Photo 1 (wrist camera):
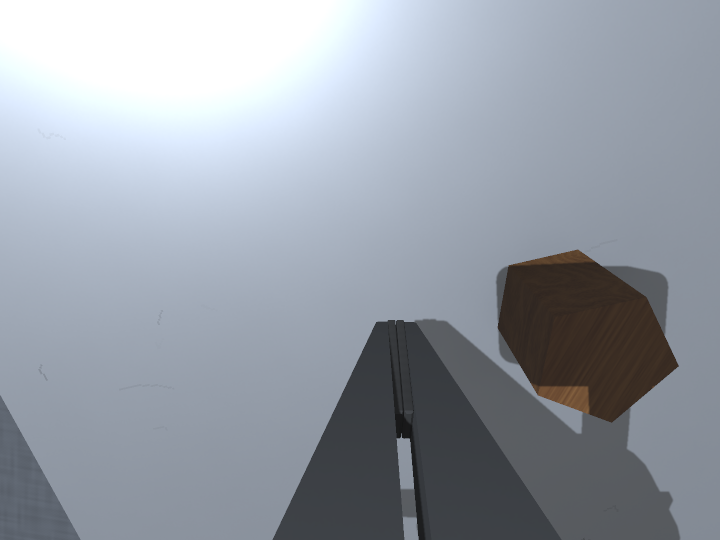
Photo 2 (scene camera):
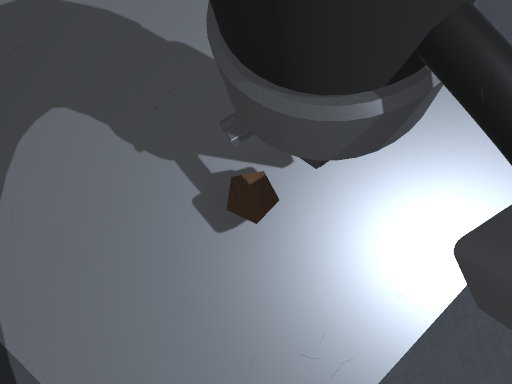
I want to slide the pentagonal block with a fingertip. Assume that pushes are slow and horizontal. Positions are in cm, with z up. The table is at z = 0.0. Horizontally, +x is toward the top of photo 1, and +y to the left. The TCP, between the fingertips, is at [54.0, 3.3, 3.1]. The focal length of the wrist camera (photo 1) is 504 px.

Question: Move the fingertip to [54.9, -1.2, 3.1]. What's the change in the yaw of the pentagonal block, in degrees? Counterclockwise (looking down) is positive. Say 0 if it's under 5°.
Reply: -23
